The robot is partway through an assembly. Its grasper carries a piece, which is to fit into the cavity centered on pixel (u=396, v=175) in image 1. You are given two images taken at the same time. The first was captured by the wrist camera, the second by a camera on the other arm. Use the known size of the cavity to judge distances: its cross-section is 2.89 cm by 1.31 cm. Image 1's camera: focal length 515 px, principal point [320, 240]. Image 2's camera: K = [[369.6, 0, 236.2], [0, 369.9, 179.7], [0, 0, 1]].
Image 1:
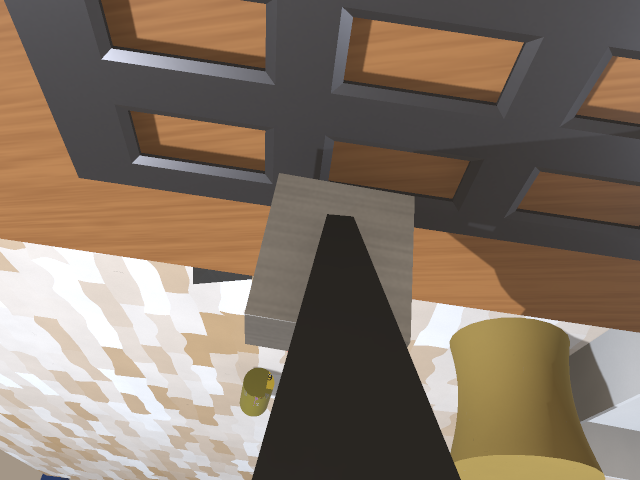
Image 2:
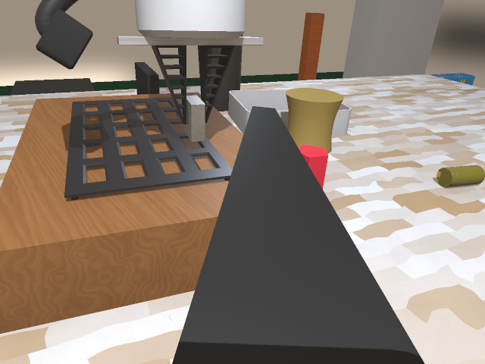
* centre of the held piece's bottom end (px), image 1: [342, 203]
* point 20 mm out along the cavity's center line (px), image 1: [393, 250]
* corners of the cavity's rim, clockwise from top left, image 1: [333, 144], [471, 164], [452, 204], [327, 186]
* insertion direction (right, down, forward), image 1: [0.12, -0.80, 0.59]
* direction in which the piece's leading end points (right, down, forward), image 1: [0.13, -0.79, 0.59]
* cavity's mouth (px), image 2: [191, 141]
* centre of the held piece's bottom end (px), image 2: [194, 135]
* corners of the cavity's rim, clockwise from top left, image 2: [180, 136], [194, 135], [202, 146], [187, 148]
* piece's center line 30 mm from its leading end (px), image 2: [194, 101]
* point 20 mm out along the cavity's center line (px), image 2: [191, 120]
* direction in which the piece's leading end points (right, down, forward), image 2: [-0.05, 0.88, 0.46]
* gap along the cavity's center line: 10 mm
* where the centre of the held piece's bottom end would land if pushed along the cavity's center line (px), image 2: [194, 146]
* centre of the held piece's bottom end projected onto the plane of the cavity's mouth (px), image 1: [346, 169]
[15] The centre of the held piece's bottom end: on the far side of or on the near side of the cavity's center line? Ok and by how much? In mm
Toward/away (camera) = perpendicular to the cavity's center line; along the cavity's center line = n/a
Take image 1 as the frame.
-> near side, 1 mm
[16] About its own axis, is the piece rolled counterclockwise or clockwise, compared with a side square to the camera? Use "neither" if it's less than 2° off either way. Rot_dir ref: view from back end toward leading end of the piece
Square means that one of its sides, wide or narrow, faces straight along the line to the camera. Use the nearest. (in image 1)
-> clockwise
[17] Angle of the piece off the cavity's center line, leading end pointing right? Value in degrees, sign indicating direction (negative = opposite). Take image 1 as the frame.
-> +1
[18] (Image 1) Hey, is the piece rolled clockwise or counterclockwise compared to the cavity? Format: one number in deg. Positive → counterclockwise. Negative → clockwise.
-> -1
